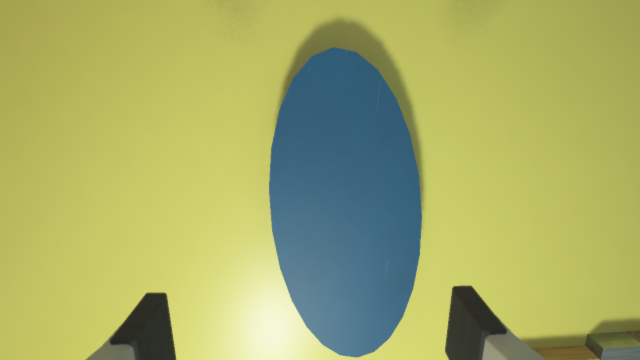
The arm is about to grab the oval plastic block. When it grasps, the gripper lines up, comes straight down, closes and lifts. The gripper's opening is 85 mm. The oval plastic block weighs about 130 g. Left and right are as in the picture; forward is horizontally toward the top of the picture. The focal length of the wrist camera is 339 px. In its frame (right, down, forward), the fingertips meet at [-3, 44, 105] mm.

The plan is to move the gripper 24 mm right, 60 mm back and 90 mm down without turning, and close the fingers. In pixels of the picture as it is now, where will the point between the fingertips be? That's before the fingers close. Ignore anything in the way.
[349, 304]

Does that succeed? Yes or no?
Yes

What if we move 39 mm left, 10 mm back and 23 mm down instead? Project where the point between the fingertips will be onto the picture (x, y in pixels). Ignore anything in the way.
[209, 306]

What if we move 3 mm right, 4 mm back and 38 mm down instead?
[317, 268]

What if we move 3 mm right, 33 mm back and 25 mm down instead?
[318, 351]
